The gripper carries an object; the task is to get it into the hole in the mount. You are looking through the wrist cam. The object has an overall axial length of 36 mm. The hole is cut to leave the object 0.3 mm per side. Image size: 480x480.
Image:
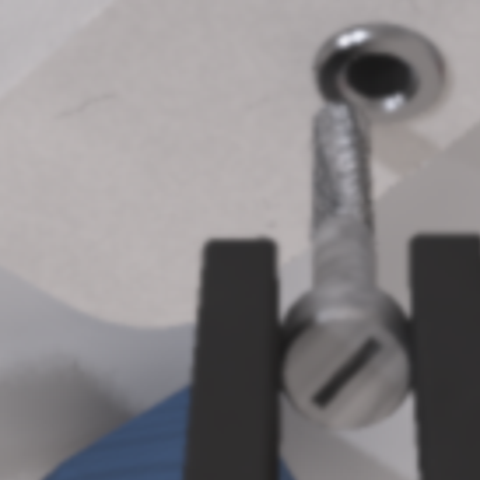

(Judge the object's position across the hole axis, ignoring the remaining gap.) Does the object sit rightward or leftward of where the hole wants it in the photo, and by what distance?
Leftward, 3.1 mm

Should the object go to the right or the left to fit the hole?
It should go to the right.

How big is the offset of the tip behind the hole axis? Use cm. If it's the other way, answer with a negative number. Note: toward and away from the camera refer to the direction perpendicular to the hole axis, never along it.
+0.34

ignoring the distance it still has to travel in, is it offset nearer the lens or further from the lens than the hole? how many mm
further from the lens, 3.4 mm

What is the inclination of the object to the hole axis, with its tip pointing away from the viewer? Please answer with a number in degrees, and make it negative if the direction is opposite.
+20

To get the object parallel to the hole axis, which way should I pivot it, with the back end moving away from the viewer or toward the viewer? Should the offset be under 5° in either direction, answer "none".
away

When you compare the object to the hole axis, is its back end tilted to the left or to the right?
right

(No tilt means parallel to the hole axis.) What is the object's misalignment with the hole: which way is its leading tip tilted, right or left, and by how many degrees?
Left, 2 degrees
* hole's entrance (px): x=378, y=81
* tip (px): x=340, y=126
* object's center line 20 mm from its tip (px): x=343, y=250
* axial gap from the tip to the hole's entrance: 0.19 cm
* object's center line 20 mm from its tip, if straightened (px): x=334, y=322
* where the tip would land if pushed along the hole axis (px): x=341, y=109
